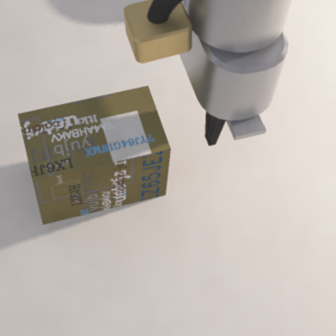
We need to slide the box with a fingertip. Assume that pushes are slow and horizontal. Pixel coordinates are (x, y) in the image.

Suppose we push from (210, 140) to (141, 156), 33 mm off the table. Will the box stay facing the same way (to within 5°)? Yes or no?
Yes
